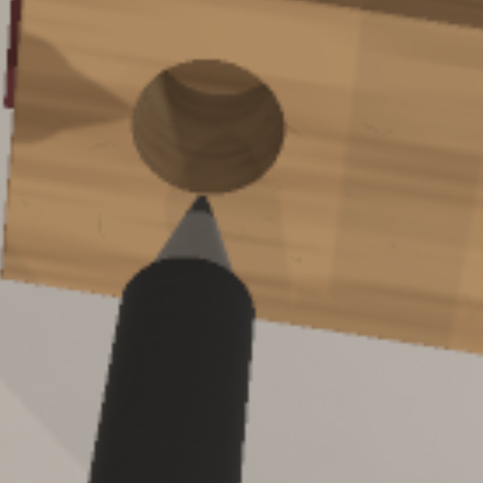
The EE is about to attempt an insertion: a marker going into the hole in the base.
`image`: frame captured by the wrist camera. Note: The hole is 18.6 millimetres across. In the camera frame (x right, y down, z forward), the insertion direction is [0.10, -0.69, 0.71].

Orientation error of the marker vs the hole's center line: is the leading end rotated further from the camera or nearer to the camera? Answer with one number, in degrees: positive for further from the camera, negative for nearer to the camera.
0
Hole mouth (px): [207, 129]
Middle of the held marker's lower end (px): [202, 200]
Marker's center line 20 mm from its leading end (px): [188, 306]
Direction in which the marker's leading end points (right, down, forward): [0.10, -0.70, 0.71]
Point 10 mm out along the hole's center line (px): [201, 174]
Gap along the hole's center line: 15.3 mm
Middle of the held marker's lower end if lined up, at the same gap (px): [198, 200]
